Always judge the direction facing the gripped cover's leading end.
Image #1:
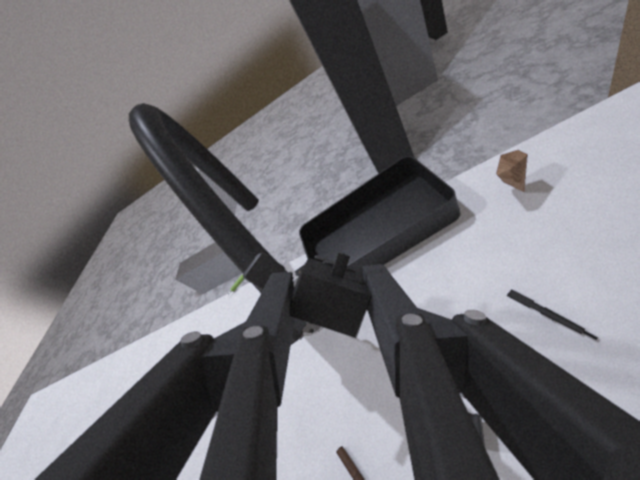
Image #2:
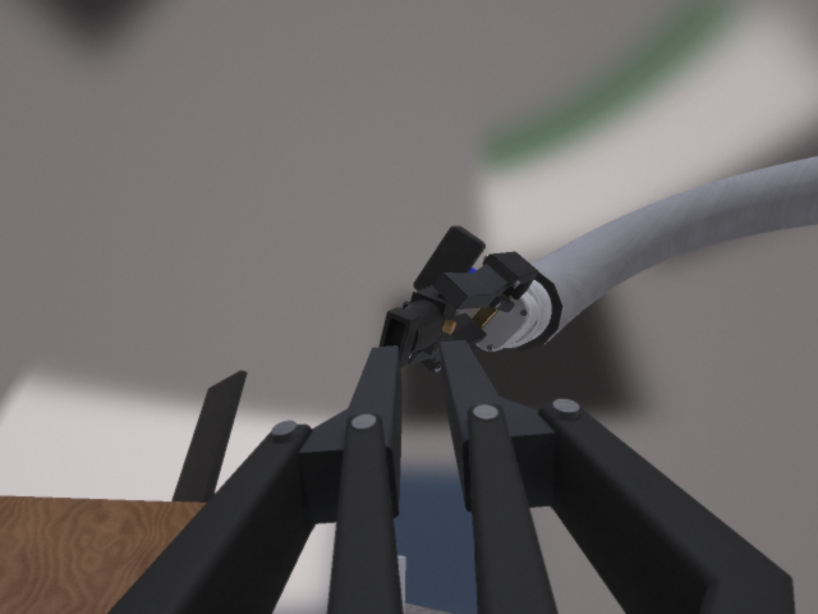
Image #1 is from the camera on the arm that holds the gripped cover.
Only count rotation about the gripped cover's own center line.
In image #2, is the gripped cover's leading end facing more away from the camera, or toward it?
Toward

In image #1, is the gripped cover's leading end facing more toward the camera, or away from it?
Away

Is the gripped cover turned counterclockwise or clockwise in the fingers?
Counterclockwise

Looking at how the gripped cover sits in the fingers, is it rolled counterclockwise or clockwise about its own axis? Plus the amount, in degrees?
23° counterclockwise
